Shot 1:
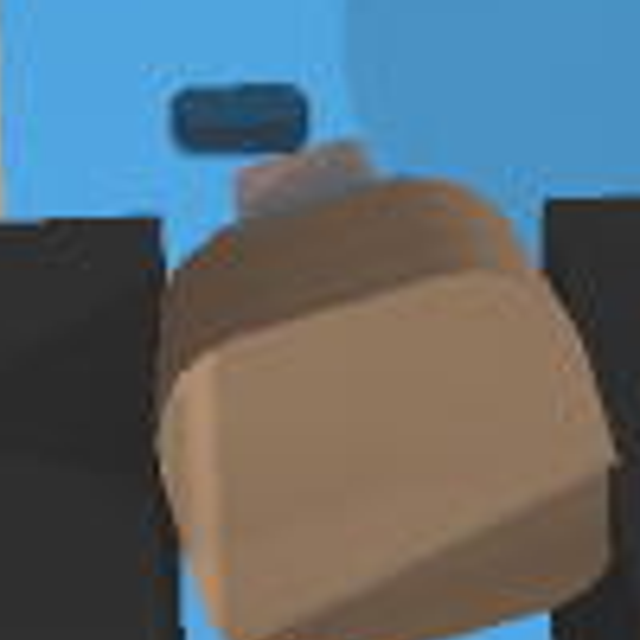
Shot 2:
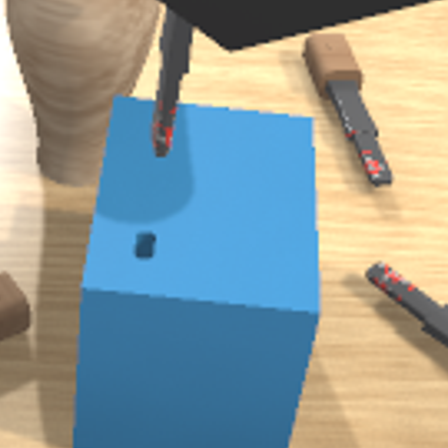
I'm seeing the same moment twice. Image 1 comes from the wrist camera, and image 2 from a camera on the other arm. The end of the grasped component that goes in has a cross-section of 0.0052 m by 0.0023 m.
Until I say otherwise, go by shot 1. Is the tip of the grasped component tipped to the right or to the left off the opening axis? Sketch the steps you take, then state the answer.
Tip at [302, 176]
30 mm back along its center line: [346, 325]
If it were straight, that would be at [316, 281]
The difference has a component of 30.8 px to the right
At about 34.21 px/mm, that's 30.8 / 34.21 = 0.9 mm
Its rear end leans asin(0.9 / 30) = 2° that way, so its tip points to the left
Answer: left
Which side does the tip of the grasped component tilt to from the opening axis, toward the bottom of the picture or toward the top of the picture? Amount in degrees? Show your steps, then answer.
Tip at [302, 176]
30 mm back along its center line: [346, 325]
If it were straight, that would be at [316, 281]
The difference has a component of 43.4 px toward the bottom of the picture
At about 34.09 px/mm, that's 43.4 / 34.09 = 1.3 mm
Its rear end leans asin(1.3 / 30) = 2° that way, so its tip points toward the top of the picture
Answer: 2° up
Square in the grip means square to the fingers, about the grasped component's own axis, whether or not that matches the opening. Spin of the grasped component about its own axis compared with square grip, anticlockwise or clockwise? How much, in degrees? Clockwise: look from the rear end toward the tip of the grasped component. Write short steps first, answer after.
Across its tip, its midline runs from [250, 191] to [354, 160]
Square in the fingers, that would run from [248, 178] to [356, 173]
So it's rolled about 14° anticlockwise
Answer: 14° anticlockwise
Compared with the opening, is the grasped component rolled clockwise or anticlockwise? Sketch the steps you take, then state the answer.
Across its tip, its midline runs from [250, 191] to [354, 160]
Matched to the opening, that would run from [248, 178] to [356, 173]
So it's rolled about 14° anticlockwise
Answer: anticlockwise
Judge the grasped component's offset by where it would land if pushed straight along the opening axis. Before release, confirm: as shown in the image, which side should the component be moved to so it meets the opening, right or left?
Left
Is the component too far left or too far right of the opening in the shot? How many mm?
Right, 2.4 mm
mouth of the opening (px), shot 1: [239, 120]
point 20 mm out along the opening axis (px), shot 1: [237, 168]
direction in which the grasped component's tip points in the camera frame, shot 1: [0.00, -0.06, 1.00]
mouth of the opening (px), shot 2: [144, 245]
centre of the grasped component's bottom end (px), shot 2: [159, 148]
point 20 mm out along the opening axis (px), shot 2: [154, 145]
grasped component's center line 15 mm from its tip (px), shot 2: [172, 63]
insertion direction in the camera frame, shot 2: [-0.11, 0.77, 0.63]
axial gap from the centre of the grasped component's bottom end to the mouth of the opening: 17.6 mm
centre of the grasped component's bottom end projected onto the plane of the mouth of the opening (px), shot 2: [150, 234]
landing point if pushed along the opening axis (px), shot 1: [296, 132]
